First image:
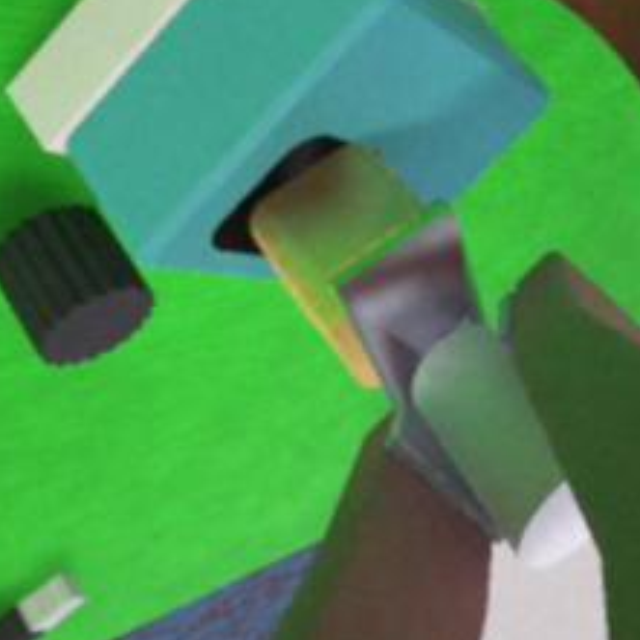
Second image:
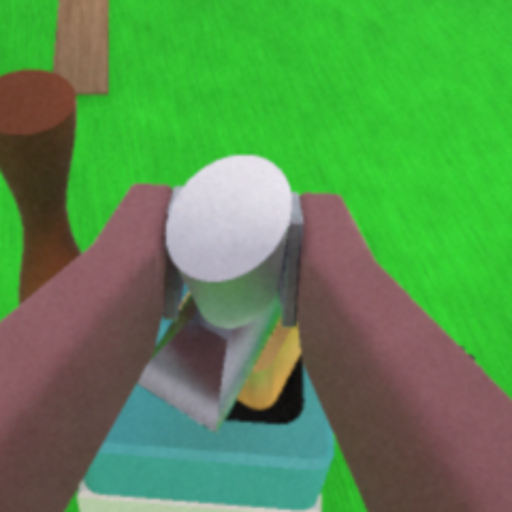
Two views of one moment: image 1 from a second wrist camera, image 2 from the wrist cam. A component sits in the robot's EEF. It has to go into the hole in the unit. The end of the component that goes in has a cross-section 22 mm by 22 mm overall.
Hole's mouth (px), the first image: (299, 200)
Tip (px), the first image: (322, 212)
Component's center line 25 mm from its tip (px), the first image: (411, 316)
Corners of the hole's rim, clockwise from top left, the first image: (309, 127), (392, 157), (291, 260), (195, 248)
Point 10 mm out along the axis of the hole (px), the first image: (335, 247)
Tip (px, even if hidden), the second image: (247, 349)
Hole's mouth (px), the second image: (248, 368)
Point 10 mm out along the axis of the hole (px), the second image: (252, 345)
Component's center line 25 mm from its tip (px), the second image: (241, 305)
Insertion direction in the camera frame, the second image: [-0.05, 0.74, 0.67]
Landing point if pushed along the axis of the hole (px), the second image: (246, 355)
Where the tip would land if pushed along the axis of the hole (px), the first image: (313, 200)
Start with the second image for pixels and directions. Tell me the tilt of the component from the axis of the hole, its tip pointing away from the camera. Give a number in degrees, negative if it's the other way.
12
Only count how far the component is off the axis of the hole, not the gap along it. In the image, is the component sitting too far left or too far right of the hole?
Left
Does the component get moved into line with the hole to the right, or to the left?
right
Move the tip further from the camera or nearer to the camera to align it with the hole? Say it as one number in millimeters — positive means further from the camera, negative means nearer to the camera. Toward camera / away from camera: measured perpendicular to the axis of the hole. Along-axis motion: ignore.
-3.2
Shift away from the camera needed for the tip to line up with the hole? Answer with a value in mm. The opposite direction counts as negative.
-3.2
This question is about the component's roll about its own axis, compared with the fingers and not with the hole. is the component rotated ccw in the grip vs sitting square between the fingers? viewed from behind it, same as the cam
no
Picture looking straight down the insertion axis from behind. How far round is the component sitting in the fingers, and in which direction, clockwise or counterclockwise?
28° clockwise
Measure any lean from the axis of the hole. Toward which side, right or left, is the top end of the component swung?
left
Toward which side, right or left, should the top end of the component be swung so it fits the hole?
right
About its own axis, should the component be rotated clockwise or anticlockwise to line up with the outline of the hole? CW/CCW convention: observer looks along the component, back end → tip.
Anticlockwise
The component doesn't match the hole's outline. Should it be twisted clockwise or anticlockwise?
anticlockwise
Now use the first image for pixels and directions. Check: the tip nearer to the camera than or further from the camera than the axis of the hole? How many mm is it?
Further, 2.9 mm
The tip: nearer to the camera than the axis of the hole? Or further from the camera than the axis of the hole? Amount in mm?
Further, 2.9 mm
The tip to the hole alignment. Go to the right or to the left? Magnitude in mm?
Left, 1.6 mm
